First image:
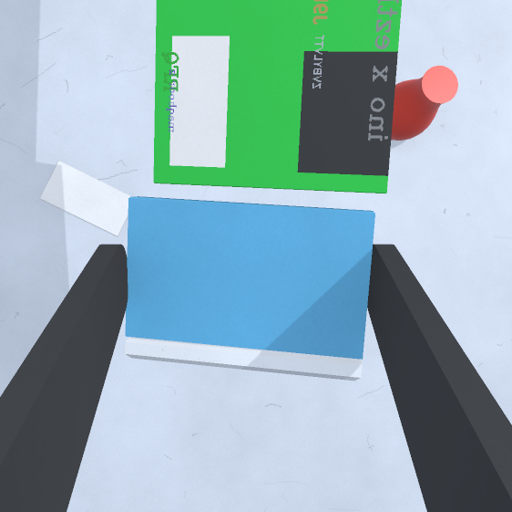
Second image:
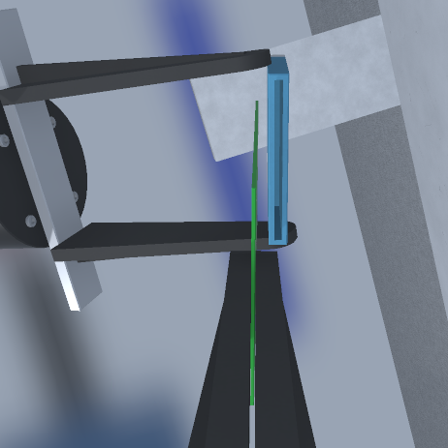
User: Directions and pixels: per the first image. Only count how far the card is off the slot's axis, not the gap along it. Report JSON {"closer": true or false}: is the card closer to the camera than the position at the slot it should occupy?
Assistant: {"closer": true}
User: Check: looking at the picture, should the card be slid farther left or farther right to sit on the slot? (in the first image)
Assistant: Farther left
